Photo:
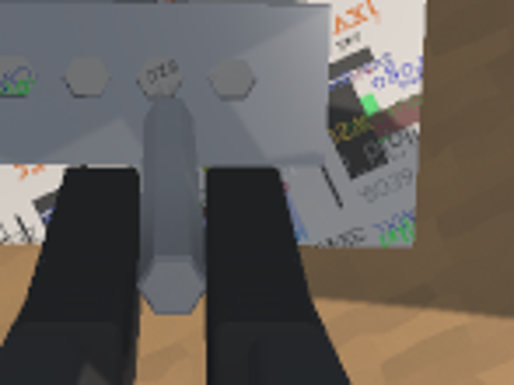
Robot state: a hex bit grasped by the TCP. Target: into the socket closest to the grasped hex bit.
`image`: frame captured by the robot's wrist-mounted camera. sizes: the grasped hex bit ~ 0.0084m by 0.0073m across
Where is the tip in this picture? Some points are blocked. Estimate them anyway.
(168, 117)
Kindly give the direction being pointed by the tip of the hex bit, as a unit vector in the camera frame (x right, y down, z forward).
[-0.02, -0.21, 0.98]
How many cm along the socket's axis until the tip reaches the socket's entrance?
Unclear when looking along the axis: about 0.70 to 2.90 cm. A look from the side would settle it.
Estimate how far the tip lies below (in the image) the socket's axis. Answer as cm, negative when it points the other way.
0.24
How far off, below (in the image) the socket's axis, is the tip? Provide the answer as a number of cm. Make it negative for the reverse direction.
0.24
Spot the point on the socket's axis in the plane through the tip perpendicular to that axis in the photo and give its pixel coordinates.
(158, 103)
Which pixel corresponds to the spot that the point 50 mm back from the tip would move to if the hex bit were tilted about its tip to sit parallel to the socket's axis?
(167, 220)
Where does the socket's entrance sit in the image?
(159, 78)
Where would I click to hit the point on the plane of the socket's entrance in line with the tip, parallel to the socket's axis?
(169, 91)
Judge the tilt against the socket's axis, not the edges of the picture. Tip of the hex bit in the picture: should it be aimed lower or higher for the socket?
lower
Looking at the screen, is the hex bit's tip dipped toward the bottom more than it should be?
No
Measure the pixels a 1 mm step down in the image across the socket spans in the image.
5.2
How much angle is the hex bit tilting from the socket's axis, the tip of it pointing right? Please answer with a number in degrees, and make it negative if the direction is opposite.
-1
